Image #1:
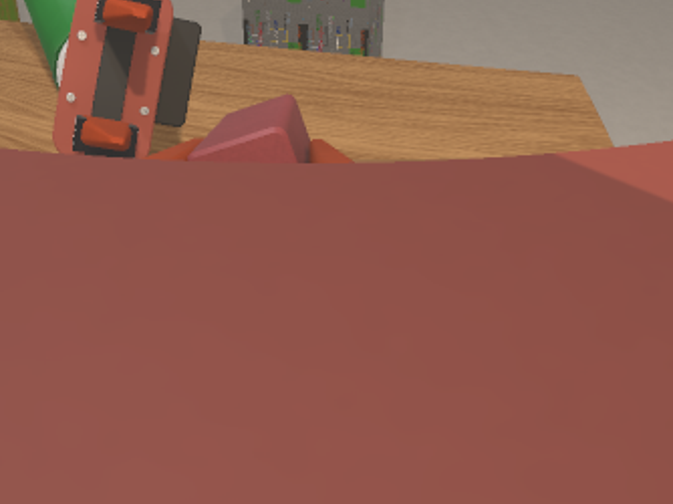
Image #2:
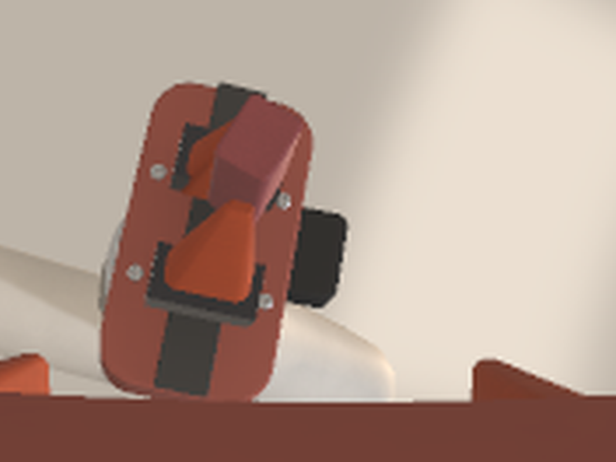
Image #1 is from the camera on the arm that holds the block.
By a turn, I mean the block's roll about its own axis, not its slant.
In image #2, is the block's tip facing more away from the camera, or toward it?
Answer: Toward
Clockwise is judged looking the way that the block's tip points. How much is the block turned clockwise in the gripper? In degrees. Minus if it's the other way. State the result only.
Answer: -19
